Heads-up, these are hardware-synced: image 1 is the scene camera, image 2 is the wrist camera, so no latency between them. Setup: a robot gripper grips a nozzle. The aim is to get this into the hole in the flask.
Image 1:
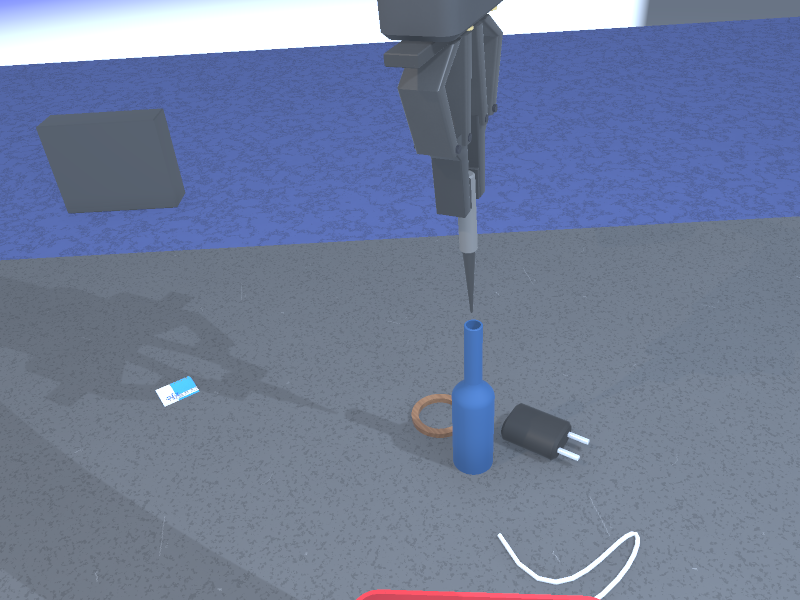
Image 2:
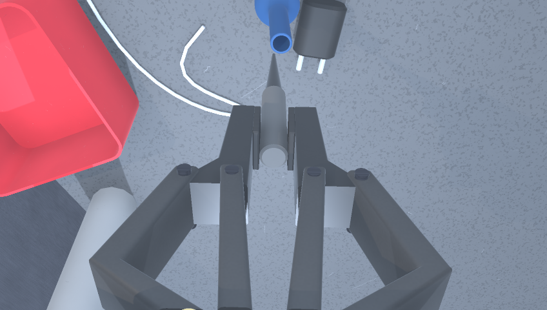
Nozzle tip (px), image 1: [471, 311]
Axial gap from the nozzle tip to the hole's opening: 1.38 cm

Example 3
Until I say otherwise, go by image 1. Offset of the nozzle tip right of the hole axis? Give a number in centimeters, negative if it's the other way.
-0.12

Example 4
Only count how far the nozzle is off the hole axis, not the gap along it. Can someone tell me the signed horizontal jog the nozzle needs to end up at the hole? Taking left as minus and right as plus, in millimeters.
+1.2 mm
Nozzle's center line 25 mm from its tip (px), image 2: [273, 74]
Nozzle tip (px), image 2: [273, 54]
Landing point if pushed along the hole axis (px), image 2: [273, 44]
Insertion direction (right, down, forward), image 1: [0.06, 0.82, 0.57]

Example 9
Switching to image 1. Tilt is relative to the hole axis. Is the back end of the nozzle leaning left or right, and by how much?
Left, 2°

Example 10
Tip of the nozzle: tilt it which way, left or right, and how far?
2° to the left
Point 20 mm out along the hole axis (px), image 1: [473, 300]
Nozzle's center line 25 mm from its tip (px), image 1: [470, 280]
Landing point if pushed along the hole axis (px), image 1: [471, 328]

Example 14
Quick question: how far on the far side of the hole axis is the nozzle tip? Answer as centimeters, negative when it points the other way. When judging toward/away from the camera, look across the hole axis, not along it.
-0.46

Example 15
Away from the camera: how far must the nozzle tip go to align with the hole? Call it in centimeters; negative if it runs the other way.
+0.46
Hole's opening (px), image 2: [281, 43]
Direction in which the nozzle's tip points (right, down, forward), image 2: [0.00, -0.57, 0.82]
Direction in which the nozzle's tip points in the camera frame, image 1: [0.10, 0.81, 0.58]
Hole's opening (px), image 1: [473, 324]
